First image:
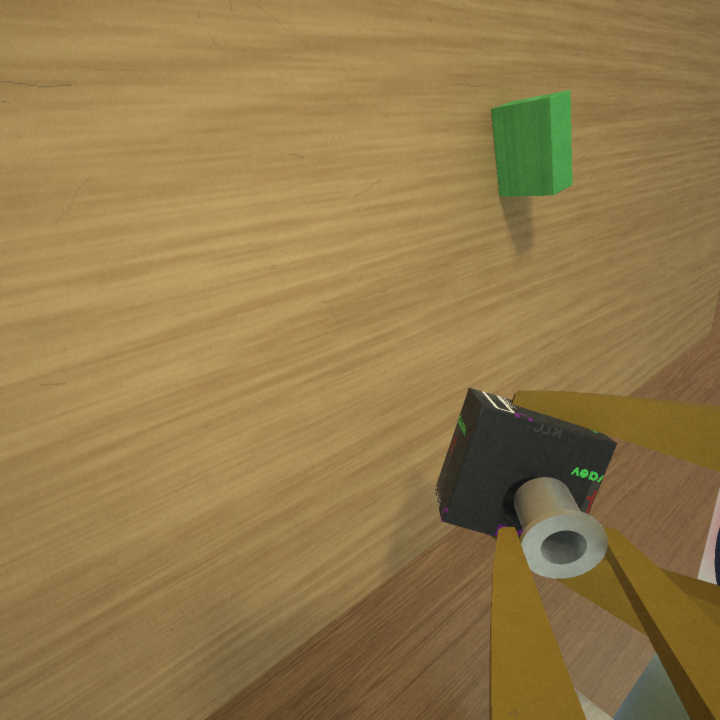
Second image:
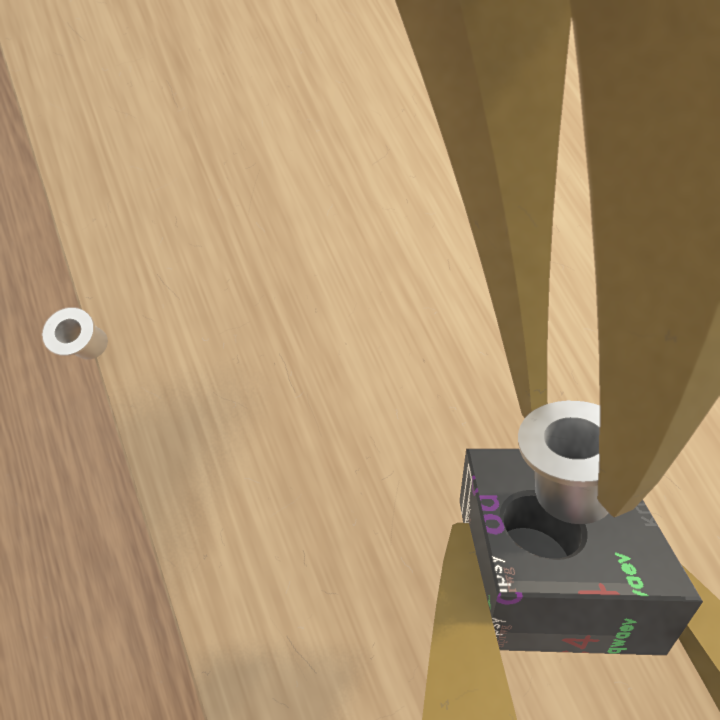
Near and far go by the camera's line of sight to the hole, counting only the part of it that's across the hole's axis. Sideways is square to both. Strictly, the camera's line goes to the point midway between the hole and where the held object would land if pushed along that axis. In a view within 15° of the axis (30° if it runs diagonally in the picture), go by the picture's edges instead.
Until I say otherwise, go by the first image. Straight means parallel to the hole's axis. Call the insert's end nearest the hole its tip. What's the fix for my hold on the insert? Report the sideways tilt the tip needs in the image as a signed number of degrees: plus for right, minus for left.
-8°
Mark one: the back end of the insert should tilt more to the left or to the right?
right
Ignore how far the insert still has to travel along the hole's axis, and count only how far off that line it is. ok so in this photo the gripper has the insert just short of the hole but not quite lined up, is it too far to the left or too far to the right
too far to the right
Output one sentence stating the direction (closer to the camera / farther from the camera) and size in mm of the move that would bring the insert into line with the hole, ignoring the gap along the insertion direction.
Move it 6 mm farther from the camera.
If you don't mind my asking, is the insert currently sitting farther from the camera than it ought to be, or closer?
closer
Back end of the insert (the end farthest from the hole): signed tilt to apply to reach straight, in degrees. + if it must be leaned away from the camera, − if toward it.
-11°
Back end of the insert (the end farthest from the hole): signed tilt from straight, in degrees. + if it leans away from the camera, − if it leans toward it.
11°
